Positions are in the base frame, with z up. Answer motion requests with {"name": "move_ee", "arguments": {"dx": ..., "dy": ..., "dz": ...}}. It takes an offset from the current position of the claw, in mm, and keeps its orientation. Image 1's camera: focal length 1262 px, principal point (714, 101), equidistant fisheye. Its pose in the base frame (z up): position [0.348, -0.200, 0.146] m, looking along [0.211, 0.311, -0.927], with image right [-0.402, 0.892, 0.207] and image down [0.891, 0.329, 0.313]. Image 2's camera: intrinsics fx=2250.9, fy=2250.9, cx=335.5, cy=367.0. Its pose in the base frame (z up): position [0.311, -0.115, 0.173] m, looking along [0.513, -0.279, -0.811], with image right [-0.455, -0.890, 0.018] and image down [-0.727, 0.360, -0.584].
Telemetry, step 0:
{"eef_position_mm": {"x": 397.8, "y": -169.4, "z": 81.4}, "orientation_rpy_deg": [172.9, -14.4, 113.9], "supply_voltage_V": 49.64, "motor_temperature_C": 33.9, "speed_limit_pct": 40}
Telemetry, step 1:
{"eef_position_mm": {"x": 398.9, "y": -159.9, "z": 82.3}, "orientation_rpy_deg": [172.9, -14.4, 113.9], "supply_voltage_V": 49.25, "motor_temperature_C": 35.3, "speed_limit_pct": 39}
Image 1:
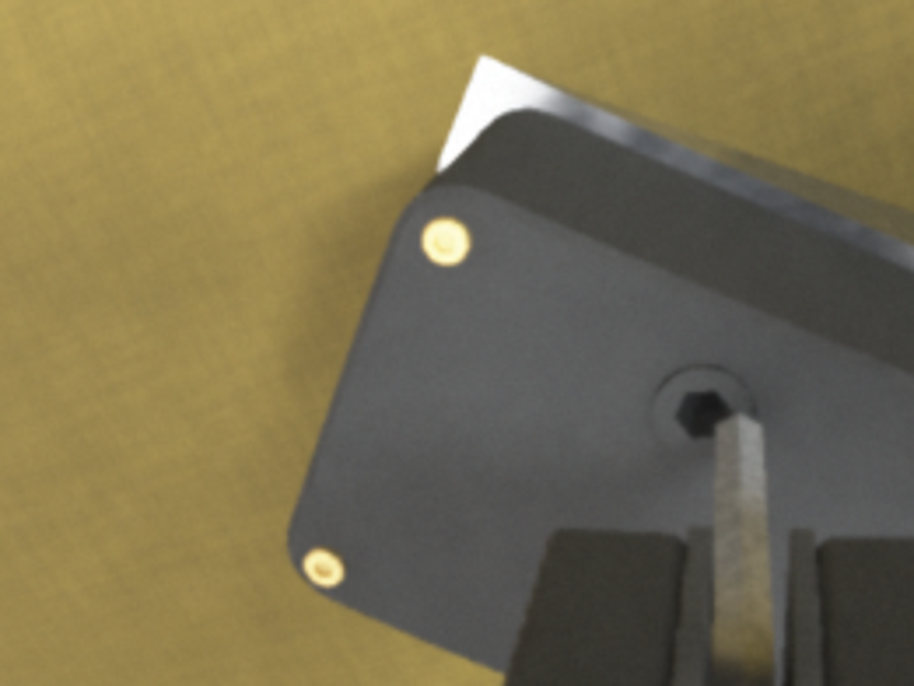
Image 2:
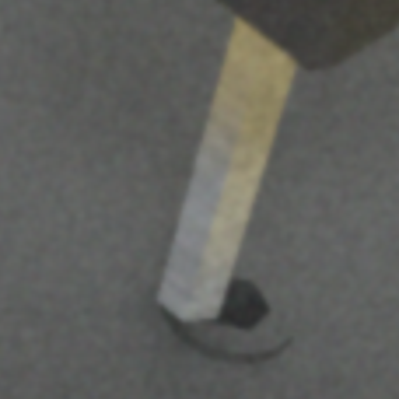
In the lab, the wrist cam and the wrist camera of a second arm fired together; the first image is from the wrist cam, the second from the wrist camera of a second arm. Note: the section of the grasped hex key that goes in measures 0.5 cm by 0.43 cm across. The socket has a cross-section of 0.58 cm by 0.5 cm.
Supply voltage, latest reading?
49.25 V
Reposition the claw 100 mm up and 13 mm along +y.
{"name": "move_ee", "arguments": {"dx": 0.0, "dy": 13.0, "dz": 100.0}}
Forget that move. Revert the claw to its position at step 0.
{"name": "move_ee", "arguments": {"dx": -1.1, "dy": -9.5, "dz": -0.9}}
